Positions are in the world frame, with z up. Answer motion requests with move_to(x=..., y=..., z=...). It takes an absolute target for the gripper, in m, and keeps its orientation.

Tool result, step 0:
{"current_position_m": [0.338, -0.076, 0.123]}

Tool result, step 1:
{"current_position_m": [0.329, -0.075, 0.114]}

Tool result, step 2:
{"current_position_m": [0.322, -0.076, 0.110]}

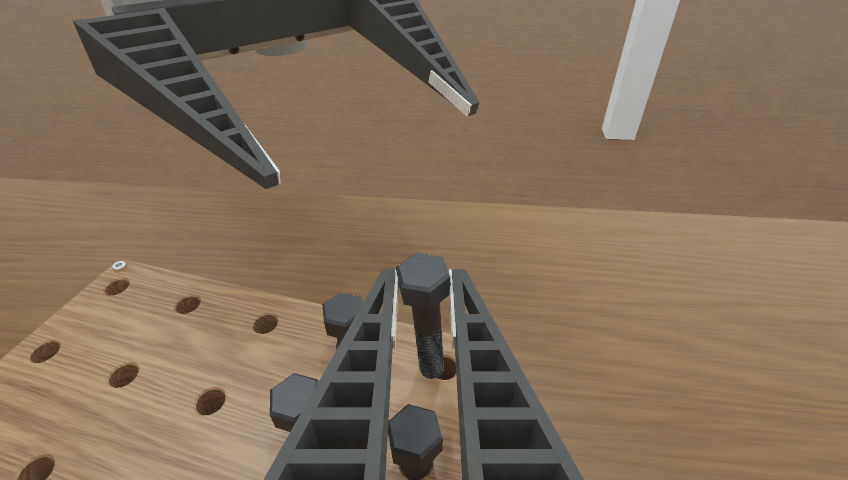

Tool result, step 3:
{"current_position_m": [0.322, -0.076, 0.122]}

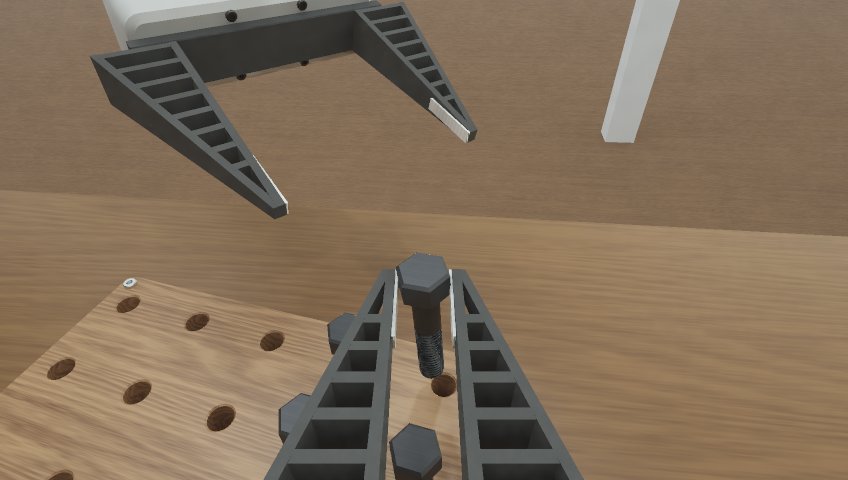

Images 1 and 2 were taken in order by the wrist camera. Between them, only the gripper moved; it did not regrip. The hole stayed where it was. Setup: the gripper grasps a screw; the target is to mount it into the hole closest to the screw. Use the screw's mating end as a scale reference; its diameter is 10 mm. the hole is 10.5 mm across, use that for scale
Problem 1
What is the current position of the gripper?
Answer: [0.322, -0.076, 0.122]
